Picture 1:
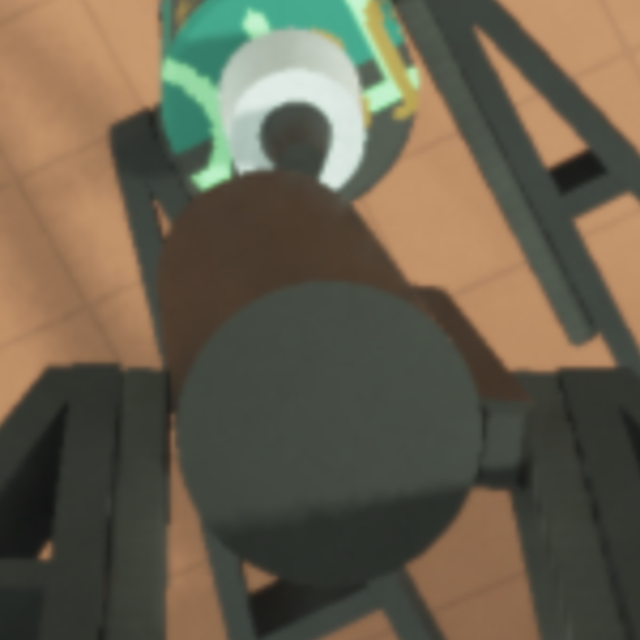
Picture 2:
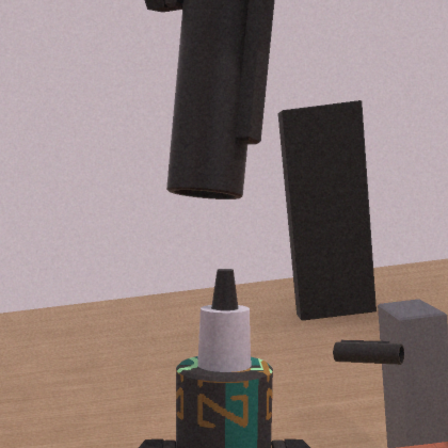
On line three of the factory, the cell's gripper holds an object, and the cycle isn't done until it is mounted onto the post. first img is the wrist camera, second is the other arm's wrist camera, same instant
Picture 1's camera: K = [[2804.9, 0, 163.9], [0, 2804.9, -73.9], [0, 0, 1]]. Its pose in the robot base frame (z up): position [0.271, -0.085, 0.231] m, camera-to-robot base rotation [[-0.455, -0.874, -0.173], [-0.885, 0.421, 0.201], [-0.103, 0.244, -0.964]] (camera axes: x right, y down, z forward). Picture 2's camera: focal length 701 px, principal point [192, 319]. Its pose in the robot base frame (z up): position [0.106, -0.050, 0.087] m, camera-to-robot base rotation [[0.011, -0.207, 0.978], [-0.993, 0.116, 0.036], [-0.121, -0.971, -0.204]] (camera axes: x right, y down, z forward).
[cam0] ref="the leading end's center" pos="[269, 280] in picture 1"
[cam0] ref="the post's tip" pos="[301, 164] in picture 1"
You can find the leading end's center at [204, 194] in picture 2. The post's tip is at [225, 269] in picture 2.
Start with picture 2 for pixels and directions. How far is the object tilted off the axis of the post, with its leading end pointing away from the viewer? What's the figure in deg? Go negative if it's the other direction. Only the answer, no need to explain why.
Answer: -7

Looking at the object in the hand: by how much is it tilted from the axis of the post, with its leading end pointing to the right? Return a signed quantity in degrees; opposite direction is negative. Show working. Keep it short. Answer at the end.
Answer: Leading end at [204, 194]
30 mm back along its center line: [221, 8]
If it were straight, that would be at [205, 0]
The difference has a component of 16.4 px to the right
At about 6.26 px/mm, that's 16.4 / 6.26 = 2.6 mm
Its back end leans asin(2.6 / 30) = 5° that way, so its leading end points to the left
=> -5

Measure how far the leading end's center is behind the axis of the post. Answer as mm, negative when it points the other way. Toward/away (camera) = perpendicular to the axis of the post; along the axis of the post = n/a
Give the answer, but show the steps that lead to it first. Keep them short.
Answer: Picture 2: leading end at [204, 194], post at [225, 269]
Picture 1: leading end at [269, 280], post at [301, 164]
Let g be the gap along the axis, d the offset away from picture 2's camera, and s the offset to the right in picture 2
s ≈ -3.6 mm
In picture 2 it looks 12.4 mm out along the axis: 0.99 g + 0.12 d = 12.4
In picture 1 it looks 6.0 mm out along the axis: 0.26 g - 0.93 d - 0.26 s = 6.0
Solving: g = 12.8 mm, d = -1.9 mm
=> -1.9

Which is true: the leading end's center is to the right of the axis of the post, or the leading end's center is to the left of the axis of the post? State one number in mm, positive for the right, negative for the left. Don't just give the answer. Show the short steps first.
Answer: Leading end at [204, 194], post at [225, 269]
Gap along the axis ≈ 12.7 mm
Pushed straight on, it lands at [204, 270]
Its miss has a component of 21.0 px to the left
Scale that way ≈ 5.88 px/mm
Offset = 21.0 / 5.88 = 3.6 mm
=> -3.6
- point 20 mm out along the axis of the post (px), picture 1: [319, 262]
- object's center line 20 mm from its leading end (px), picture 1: [293, 342]
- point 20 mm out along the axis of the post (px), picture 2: [226, 149]
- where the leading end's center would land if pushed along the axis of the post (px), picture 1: [261, 217]
